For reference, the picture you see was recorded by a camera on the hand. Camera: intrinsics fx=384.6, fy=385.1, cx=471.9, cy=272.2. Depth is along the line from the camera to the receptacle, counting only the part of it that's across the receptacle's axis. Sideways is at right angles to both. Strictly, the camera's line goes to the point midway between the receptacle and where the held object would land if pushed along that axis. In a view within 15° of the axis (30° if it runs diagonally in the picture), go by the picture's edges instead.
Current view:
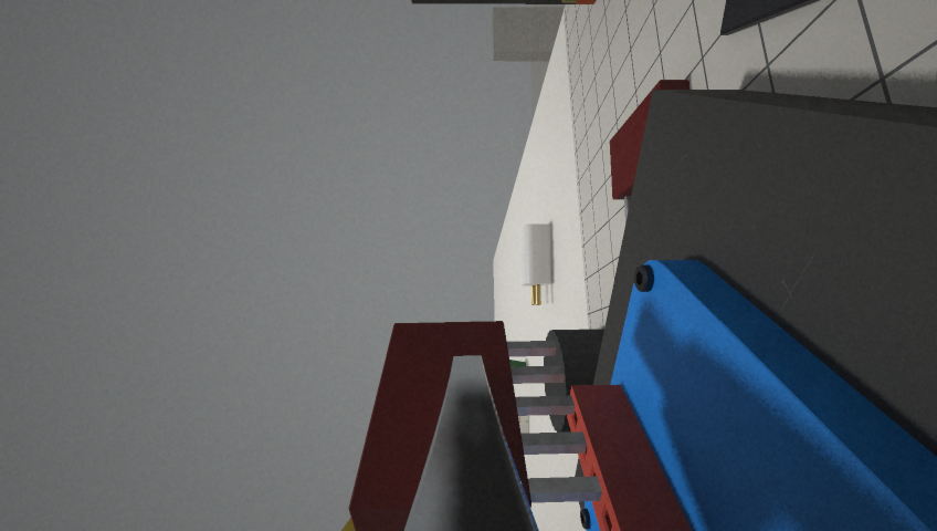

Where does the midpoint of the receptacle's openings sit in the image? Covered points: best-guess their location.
[593, 480]
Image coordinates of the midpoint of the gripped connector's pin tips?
[572, 404]
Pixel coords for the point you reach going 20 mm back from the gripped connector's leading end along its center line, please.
[466, 407]
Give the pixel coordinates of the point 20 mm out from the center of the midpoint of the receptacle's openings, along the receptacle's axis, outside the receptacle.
[497, 482]
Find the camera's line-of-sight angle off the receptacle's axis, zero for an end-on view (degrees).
74
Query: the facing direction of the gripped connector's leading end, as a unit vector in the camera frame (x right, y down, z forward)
[1.00, -0.02, 0.02]
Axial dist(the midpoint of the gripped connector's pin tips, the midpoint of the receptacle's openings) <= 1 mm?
No
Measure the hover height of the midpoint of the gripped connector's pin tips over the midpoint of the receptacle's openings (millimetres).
6.3
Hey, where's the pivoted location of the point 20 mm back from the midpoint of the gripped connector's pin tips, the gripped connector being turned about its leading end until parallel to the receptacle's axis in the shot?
[466, 406]
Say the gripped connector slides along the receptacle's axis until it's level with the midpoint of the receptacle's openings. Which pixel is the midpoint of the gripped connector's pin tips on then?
[605, 404]
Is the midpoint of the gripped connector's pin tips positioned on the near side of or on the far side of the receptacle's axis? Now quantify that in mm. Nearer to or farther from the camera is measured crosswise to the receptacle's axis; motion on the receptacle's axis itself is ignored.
13.8 mm to the near side
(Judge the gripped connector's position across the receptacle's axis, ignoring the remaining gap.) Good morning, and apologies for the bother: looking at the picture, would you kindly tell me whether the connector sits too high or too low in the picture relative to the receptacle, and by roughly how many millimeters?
Too high, by 13.7 mm
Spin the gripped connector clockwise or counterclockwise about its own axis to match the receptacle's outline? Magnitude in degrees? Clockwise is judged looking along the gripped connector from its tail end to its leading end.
2° counterclockwise
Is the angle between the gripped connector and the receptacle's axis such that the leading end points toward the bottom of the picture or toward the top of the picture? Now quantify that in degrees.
1° up
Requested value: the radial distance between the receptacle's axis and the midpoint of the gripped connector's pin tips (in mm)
19.4
